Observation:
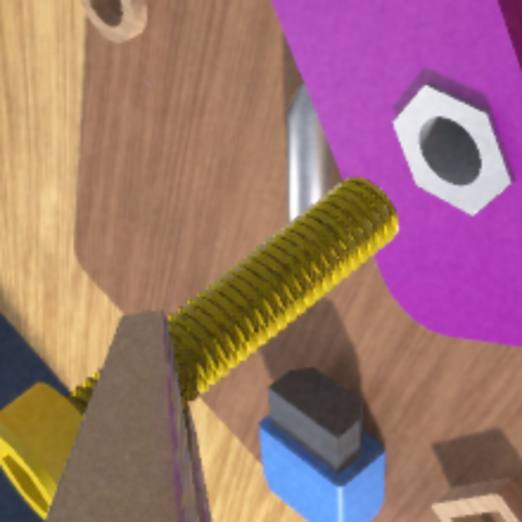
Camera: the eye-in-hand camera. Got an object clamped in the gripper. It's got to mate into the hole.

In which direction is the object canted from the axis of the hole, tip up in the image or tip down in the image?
up
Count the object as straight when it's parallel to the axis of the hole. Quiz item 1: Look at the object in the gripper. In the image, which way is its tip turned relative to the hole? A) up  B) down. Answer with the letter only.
A
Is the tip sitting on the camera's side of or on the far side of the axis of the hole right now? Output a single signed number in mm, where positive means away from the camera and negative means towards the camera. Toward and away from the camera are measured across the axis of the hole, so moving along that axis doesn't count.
0
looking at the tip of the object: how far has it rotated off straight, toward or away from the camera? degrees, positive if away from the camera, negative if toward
-3°
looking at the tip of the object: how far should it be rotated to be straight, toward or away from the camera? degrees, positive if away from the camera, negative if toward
+3°
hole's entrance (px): (449, 151)
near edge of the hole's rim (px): (471, 136)
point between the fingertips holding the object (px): (160, 371)
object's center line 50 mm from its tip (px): (69, 446)
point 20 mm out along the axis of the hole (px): (347, 223)
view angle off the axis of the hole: 49 deg
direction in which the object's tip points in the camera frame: [0.75, -0.55, 0.38]
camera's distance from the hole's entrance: 15.0 cm
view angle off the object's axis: 57 deg
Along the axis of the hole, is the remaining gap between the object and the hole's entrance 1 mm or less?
no
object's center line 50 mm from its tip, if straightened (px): (60, 424)
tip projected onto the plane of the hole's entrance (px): (449, 152)
